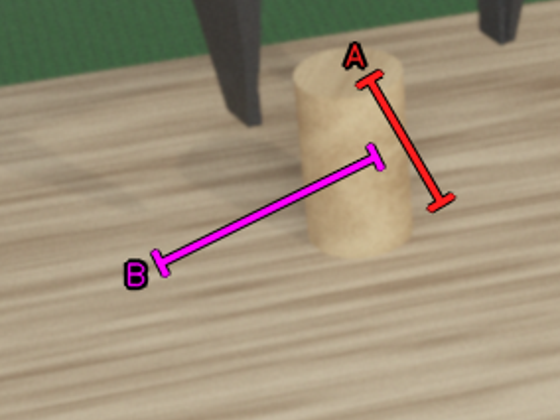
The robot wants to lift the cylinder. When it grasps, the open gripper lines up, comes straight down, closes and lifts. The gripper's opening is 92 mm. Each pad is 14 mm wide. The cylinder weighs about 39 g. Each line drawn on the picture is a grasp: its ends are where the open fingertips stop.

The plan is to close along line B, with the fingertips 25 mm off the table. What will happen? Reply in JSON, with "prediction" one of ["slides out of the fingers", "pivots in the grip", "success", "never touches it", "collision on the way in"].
{"prediction": "collision on the way in"}
